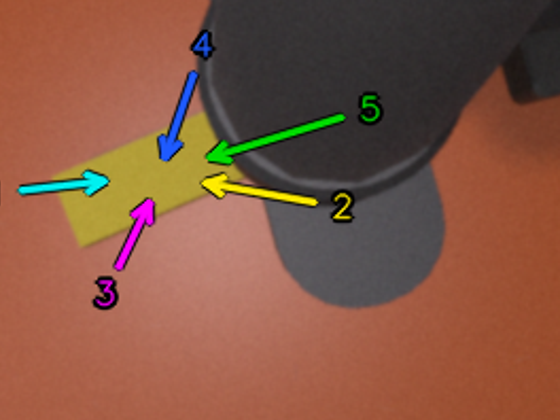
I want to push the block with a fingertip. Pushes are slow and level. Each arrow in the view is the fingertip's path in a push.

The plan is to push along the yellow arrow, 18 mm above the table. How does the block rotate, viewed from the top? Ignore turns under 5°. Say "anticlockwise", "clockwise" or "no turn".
anticlockwise
